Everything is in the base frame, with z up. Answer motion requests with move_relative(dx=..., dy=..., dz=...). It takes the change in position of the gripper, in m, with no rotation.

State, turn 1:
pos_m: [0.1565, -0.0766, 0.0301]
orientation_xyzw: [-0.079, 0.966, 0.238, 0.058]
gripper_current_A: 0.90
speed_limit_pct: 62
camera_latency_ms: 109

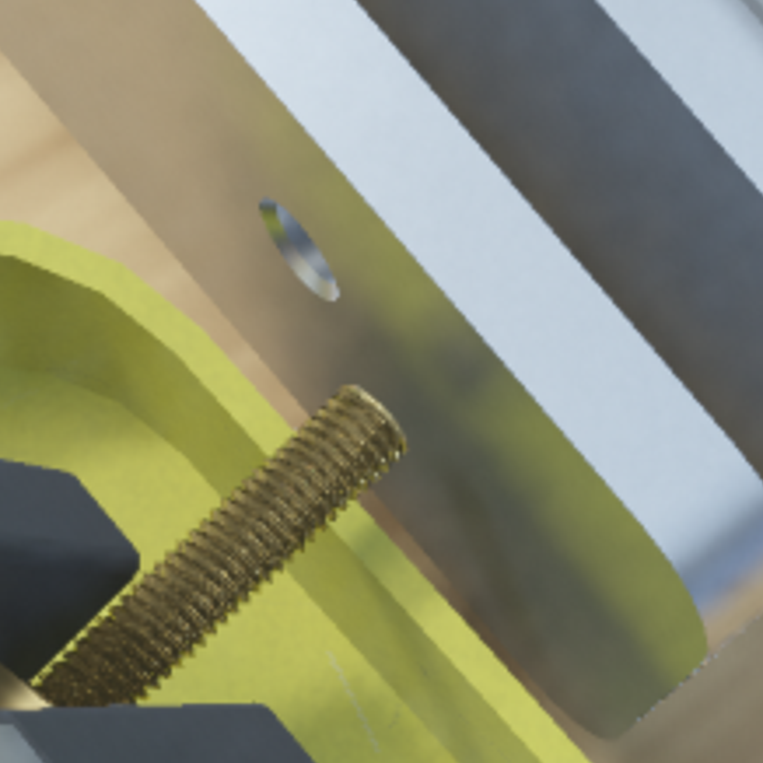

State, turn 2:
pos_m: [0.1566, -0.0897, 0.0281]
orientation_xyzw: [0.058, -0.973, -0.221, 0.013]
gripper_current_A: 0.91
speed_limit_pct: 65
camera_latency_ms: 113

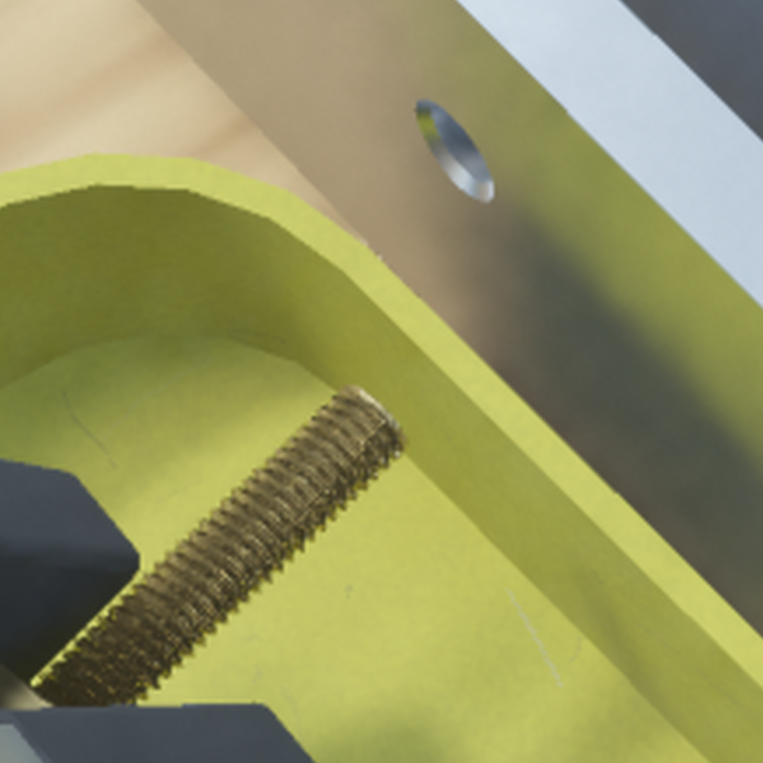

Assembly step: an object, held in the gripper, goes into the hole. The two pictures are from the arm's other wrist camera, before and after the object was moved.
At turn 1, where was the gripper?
[0.1565, -0.0766, 0.0301]
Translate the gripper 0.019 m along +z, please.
move_relative(dx=0.0000, dy=0.0000, dz=0.0190)
